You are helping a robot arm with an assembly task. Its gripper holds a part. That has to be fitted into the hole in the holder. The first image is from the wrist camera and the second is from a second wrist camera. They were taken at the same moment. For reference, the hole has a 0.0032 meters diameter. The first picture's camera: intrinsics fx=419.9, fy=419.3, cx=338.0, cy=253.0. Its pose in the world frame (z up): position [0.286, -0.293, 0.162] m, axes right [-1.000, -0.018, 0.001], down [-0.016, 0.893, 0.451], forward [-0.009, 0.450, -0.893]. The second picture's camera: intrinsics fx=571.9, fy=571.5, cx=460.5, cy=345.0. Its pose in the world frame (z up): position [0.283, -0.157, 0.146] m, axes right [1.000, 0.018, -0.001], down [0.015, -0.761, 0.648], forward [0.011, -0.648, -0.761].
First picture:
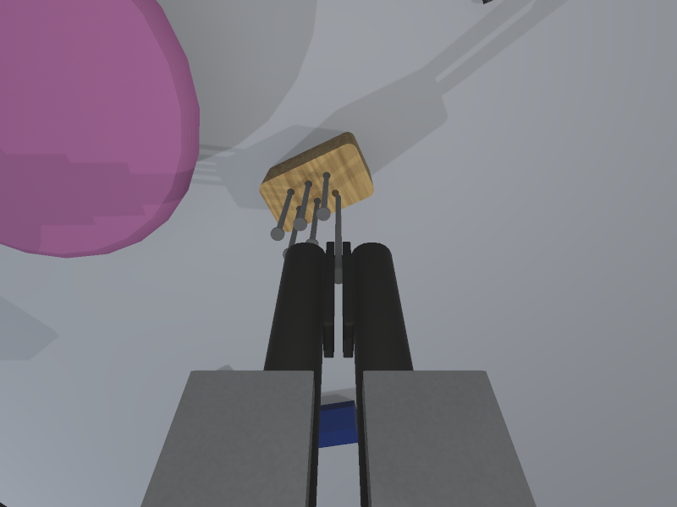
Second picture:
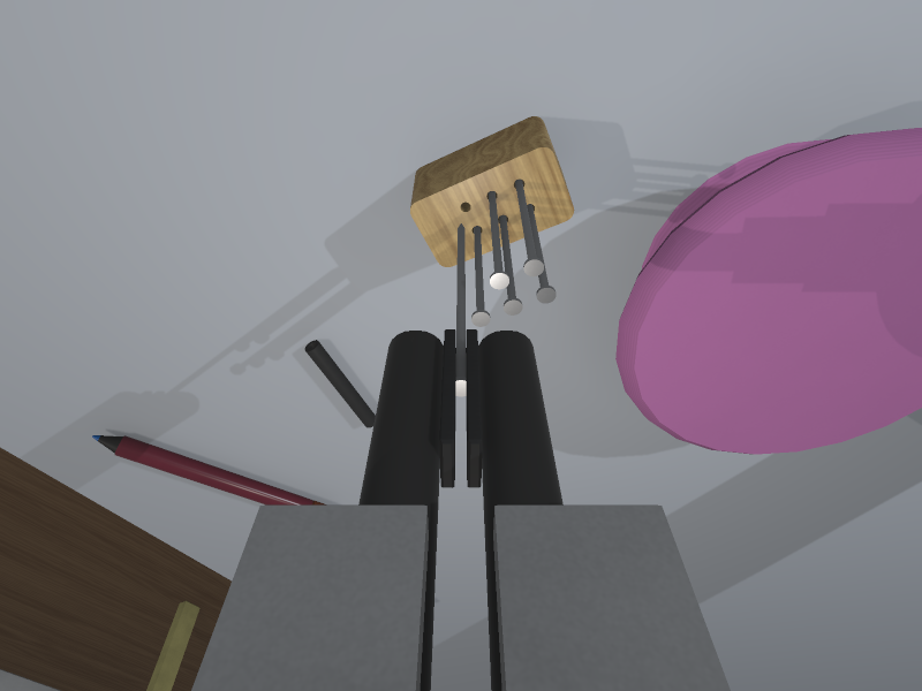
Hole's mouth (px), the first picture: (335, 193)
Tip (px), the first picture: (338, 194)
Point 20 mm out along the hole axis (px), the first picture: (335, 209)
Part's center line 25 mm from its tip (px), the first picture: (338, 217)
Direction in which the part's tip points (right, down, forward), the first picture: [0.00, -0.45, 0.89]
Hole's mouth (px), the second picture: (465, 207)
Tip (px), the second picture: (461, 223)
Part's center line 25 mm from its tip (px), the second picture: (461, 271)
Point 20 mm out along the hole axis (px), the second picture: (465, 241)
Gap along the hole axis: 6.9 mm
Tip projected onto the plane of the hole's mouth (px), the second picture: (461, 212)
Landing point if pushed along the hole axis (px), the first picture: (338, 189)
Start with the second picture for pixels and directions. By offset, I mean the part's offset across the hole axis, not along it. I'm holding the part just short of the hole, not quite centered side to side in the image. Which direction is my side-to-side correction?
Rightward.
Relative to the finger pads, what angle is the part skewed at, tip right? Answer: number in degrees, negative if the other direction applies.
0
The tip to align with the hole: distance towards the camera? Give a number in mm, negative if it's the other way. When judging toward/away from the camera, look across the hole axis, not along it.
+1.7
